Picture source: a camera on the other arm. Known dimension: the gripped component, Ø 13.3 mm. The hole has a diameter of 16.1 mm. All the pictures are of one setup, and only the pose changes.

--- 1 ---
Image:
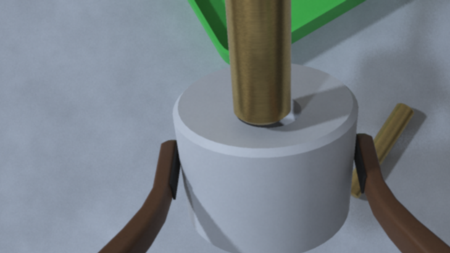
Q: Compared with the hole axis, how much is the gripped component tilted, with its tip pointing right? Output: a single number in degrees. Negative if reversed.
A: 0
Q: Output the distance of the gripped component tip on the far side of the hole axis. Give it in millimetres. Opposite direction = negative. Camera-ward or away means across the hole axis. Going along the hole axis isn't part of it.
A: -6.0

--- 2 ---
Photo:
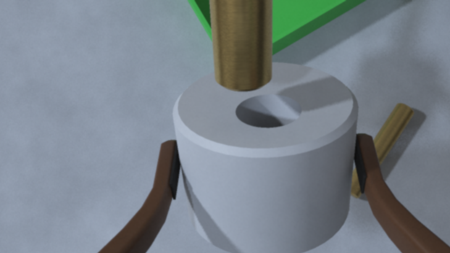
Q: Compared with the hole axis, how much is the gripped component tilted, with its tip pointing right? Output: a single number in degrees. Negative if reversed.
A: -2
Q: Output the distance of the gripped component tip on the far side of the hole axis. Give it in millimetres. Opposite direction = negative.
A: -1.1

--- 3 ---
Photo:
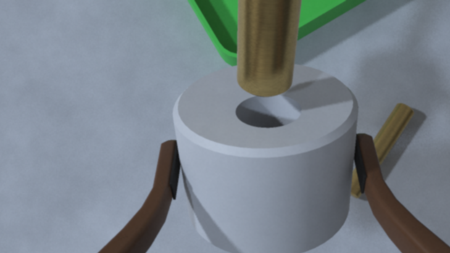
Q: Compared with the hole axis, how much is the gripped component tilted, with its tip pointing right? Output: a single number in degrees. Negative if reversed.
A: -5
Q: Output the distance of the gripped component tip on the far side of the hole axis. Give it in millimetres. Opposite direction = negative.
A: +2.0
